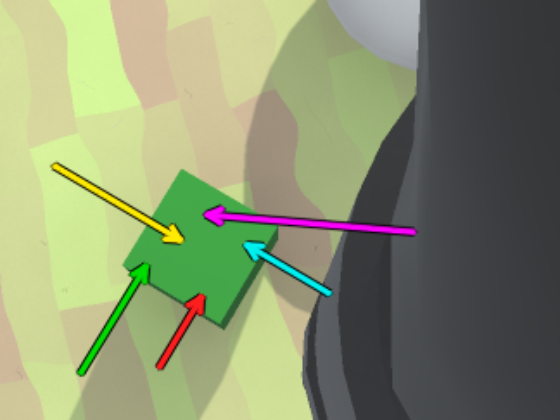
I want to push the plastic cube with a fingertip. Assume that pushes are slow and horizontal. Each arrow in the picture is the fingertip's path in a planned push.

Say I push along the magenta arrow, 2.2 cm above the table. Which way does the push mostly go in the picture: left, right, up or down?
left

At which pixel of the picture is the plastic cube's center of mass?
[203, 251]

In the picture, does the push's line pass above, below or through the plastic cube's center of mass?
Above it

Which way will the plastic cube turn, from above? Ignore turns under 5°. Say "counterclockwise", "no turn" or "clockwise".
counterclockwise
